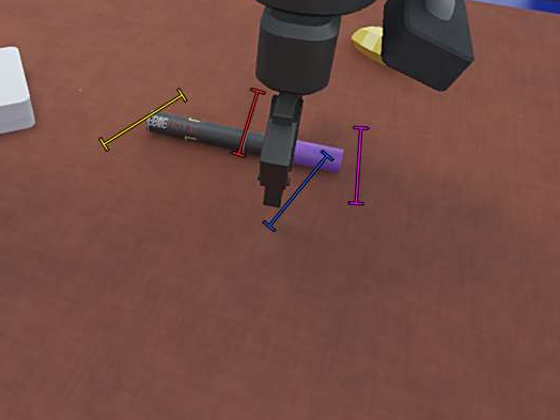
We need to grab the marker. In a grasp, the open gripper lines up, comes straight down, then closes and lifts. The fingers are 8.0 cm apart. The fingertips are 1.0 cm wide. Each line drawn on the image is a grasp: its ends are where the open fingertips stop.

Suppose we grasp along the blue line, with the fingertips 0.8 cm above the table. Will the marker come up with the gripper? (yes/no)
no
